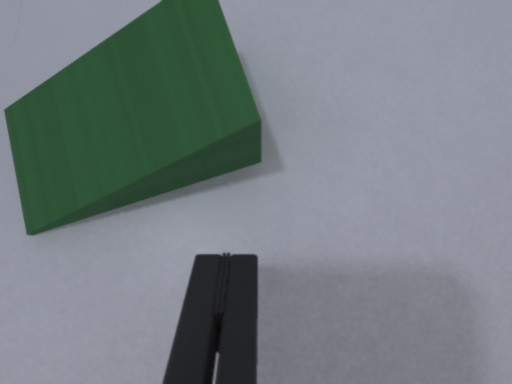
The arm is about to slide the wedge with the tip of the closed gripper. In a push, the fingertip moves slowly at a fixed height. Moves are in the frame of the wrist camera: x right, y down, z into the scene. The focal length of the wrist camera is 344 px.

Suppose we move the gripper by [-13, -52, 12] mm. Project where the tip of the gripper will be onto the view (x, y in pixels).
[190, 107]

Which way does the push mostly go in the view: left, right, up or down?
up

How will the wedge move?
It slides, and turns counterclockwise by about 15° (seen from above).

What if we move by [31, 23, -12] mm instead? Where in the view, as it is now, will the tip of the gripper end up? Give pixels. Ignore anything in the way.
[341, 372]
